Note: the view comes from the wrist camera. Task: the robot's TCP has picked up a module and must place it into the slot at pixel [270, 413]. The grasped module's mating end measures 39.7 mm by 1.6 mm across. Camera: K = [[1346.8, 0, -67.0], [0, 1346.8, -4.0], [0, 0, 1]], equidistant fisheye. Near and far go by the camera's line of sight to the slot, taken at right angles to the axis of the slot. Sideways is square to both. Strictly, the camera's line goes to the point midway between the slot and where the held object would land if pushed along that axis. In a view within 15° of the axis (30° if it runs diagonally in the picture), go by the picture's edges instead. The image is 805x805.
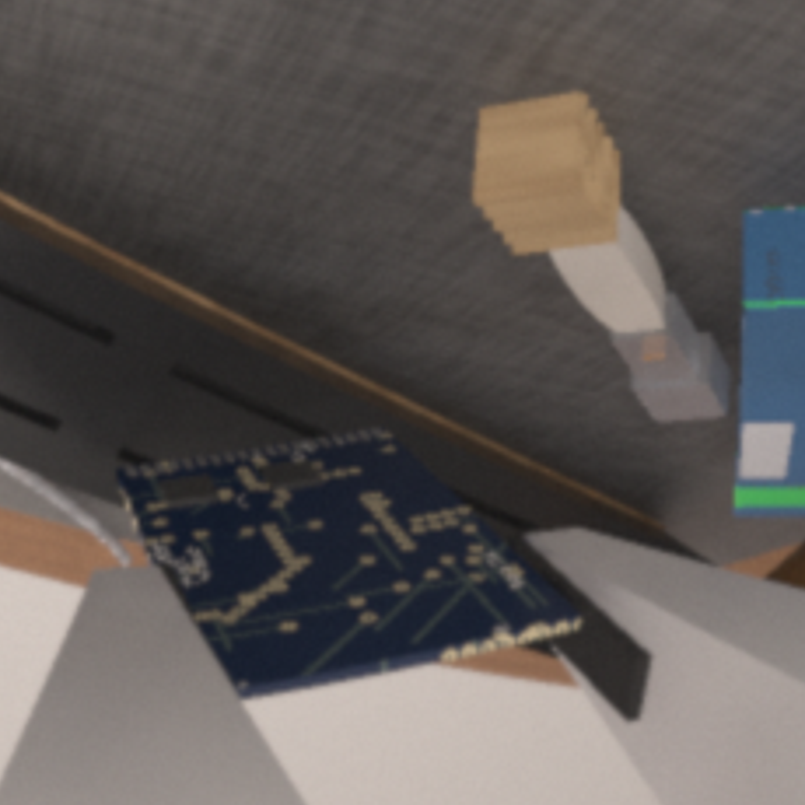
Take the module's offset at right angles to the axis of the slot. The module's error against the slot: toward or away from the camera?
Toward
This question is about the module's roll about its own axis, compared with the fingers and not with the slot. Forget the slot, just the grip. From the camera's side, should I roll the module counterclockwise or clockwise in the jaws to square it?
clockwise
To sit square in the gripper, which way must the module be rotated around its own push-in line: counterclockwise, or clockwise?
It must be rotated clockwise, by 6 degrees.
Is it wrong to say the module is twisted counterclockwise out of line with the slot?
No
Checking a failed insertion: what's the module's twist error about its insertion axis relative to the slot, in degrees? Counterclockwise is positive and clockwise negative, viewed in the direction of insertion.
36°
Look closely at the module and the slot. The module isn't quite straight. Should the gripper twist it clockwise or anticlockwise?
clockwise
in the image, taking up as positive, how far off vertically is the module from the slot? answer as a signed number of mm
-6 mm
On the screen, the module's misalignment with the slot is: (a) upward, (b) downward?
(b) downward
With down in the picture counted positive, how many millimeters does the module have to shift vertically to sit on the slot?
-6 mm
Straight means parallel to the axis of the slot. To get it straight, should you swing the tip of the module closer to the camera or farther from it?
closer
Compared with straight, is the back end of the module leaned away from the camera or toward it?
Toward the camera
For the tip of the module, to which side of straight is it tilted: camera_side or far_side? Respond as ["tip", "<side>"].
["tip", "far_side"]
